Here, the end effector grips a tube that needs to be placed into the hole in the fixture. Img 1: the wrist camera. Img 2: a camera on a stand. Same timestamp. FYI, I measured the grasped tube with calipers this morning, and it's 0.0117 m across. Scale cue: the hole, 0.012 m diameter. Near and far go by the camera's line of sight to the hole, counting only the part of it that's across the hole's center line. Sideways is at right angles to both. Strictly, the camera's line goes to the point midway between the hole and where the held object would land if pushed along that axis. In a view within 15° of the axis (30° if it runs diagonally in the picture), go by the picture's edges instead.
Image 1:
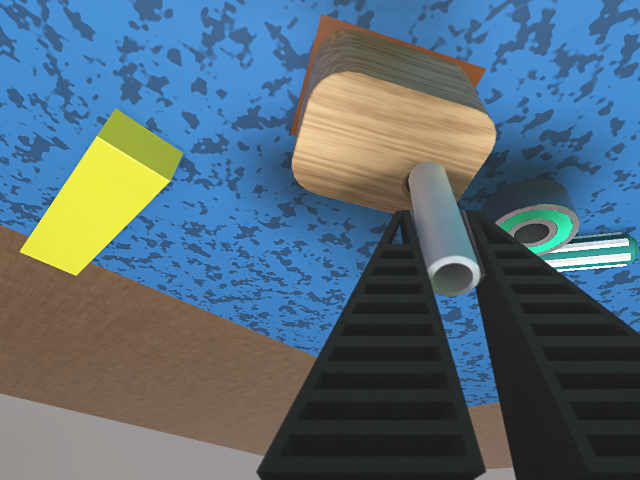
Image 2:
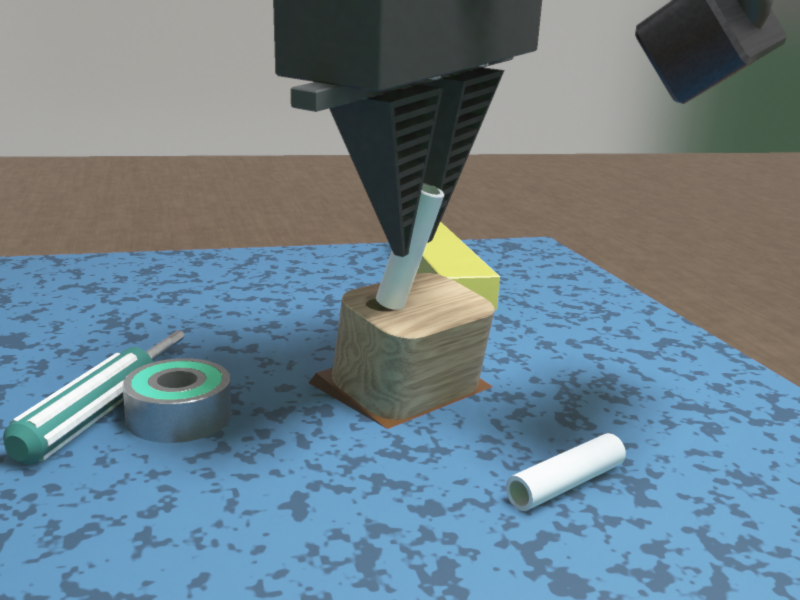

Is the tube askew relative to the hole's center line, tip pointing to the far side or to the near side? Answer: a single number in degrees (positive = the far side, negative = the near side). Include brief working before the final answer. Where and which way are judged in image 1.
Tip at [427, 178]
30 mm back along its center line: [440, 230]
If it were straight, that would be at [444, 244]
The difference has a component of 12.9 px to the near side
At about 2.69 px/mm, that's 12.9 / 2.69 = 4.8 mm
Its back end leans asin(4.8 / 30) = 9° that way, so its tip points to the far side
=> 9
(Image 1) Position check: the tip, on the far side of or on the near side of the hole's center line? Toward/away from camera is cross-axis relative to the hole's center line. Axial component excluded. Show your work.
Image 1: tip at [427, 178], hole at [424, 184]
Image 2: tip at [390, 301], hole at [381, 302]
Let g be the gap along the axis, d the offset away from image 1's camera, and s the offset to the right in image 1
s ≈ 1.3 mm
In image 1 it looks -1.6 mm out along the axis: 0.61 g + 0.79 d - 0.01 s = -1.6
In image 2 it looks 1.1 mm out along the axis: 0.9 g + 0.06 d - 0.44 s = 1.1
Solving: g = 2.1 mm, d = -3.6 mm
=> Near side
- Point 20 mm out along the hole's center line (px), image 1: [434, 225]
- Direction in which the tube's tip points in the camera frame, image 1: [0.10, -0.58, 0.81]
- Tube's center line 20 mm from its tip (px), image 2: [405, 257]
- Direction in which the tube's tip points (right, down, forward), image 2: [-0.30, 0.84, 0.45]
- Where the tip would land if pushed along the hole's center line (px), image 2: [389, 306]
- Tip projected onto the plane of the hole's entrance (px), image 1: [426, 174]
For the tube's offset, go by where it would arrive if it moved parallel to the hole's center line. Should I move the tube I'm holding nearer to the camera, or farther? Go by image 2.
I should move it farther.
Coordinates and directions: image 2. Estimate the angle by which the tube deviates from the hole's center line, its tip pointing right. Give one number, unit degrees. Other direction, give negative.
-9
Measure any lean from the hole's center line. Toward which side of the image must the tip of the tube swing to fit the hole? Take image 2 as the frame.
Right
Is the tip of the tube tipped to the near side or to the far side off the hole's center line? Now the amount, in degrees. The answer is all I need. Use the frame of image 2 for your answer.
1 deg to the far side
